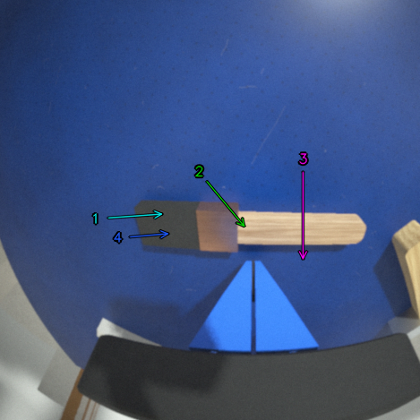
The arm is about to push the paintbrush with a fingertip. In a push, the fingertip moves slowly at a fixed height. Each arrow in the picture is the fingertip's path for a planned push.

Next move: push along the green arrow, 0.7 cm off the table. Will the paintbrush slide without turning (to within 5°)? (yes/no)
yes
